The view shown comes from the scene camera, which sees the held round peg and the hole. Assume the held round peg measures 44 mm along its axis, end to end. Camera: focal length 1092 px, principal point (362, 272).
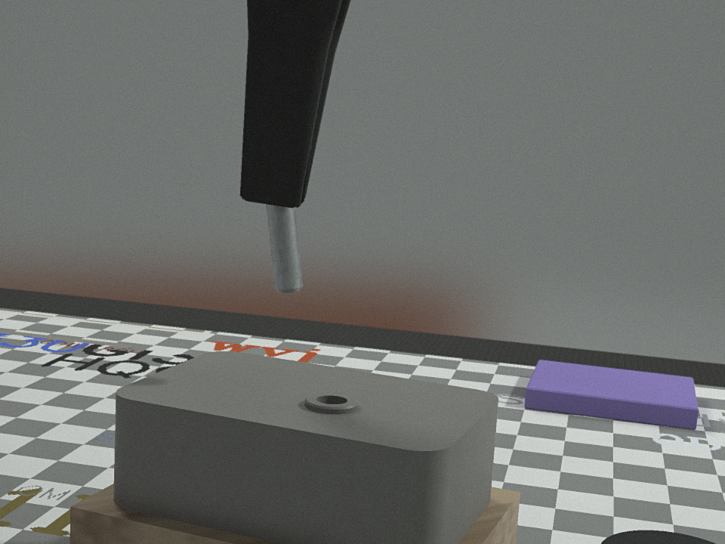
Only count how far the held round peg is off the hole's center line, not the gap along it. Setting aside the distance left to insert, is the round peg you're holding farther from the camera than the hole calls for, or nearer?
Farther

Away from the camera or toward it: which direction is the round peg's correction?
Toward the camera.

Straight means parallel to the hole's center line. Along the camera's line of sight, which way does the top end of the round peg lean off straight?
Away from the camera

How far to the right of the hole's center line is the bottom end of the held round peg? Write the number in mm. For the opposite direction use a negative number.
-11

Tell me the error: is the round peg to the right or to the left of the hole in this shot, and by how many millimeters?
To the left, 11 millimeters

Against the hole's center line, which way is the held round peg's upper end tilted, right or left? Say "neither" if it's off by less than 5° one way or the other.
left
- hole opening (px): (331, 399)
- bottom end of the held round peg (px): (289, 291)
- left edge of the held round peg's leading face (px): (279, 292)
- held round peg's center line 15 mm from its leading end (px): (282, 227)
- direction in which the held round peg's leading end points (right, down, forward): [0.09, 0.99, 0.11]
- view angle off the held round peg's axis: 83°
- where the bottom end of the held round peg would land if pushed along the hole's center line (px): (285, 378)
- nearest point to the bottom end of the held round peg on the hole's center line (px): (337, 307)
